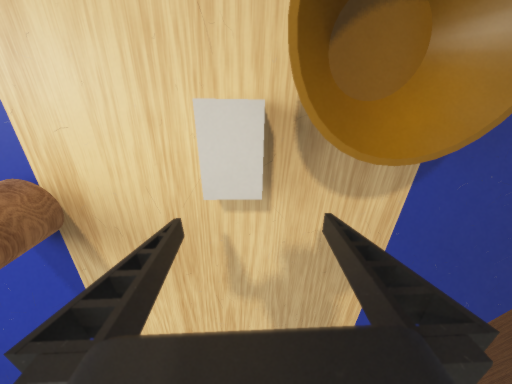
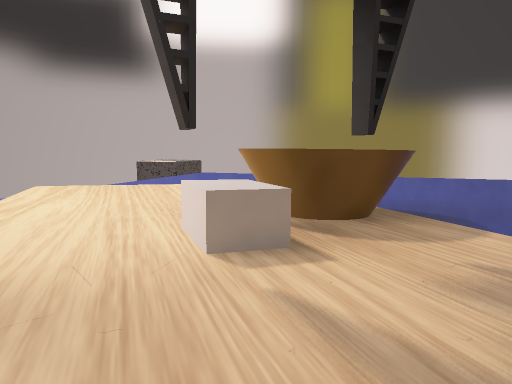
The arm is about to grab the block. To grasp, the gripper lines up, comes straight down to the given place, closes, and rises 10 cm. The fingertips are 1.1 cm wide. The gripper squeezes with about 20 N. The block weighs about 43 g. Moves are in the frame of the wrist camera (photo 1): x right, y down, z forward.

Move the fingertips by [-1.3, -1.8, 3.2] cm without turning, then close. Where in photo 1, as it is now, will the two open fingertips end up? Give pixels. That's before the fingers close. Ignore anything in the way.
[182, 192] and [288, 189]

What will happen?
It's held firmly, and lifts cleanly.

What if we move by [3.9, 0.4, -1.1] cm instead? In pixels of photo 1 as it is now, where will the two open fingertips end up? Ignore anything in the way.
[258, 240] and [414, 234]

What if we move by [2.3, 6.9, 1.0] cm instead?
[230, 347] and [357, 341]

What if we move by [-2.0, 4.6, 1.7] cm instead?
[158, 299] and [279, 294]
